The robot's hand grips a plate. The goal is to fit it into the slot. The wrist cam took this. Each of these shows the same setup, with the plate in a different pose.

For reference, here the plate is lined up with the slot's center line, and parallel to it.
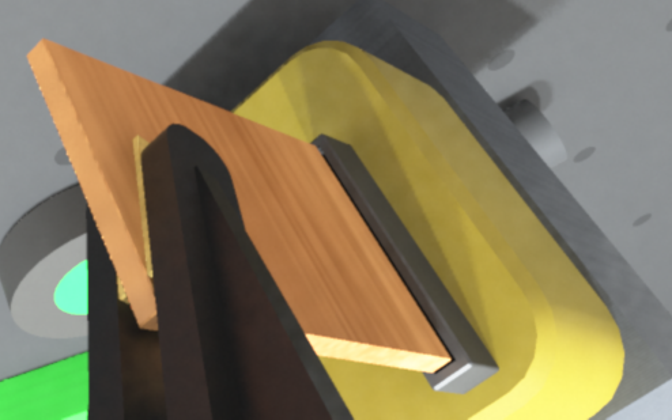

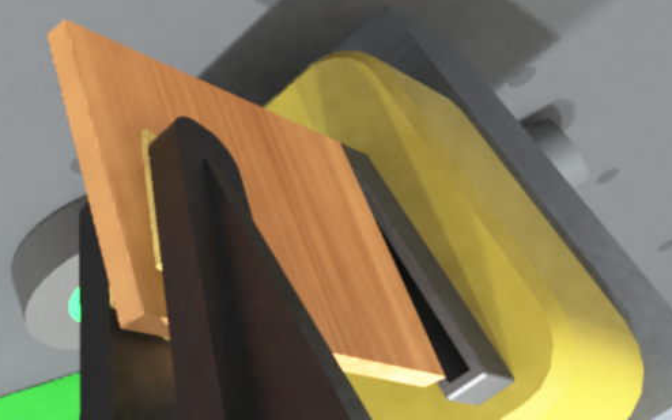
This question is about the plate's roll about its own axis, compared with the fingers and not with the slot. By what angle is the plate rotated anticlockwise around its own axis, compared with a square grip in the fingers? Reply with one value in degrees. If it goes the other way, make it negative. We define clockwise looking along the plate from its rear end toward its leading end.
-8.0
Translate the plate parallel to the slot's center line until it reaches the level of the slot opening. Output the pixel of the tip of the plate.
(387, 258)

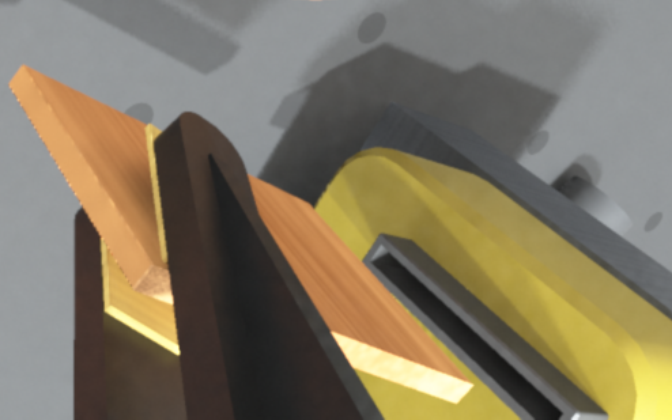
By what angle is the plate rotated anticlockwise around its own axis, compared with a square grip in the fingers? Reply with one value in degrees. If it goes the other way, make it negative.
12.9
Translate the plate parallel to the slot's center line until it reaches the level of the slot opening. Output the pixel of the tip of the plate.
(459, 308)

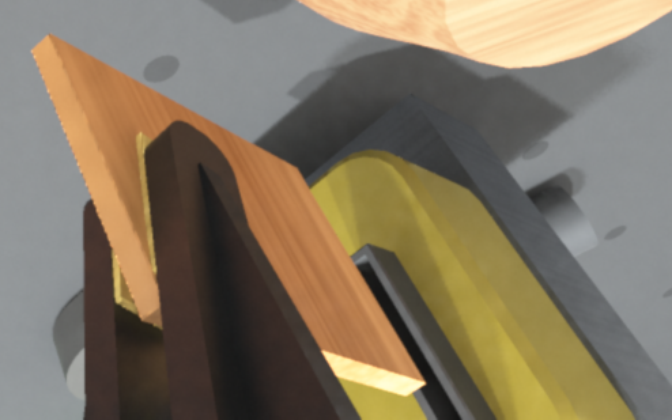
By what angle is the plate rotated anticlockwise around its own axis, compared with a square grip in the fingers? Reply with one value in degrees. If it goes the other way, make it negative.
-0.1
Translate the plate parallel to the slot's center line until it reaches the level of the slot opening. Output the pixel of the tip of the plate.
(427, 297)

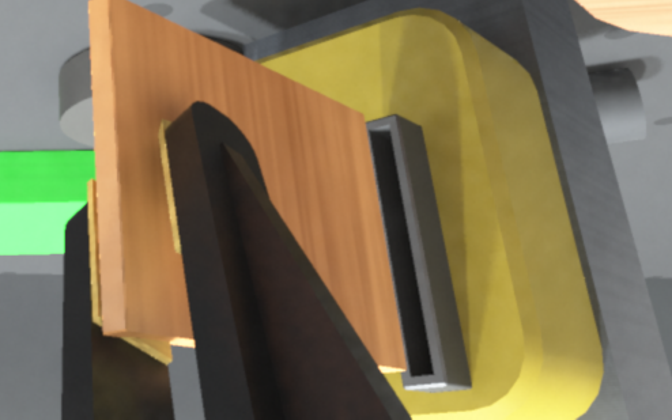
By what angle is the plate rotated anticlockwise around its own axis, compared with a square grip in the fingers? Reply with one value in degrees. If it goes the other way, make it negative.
-25.0
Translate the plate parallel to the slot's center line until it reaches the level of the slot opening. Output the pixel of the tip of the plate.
(399, 245)
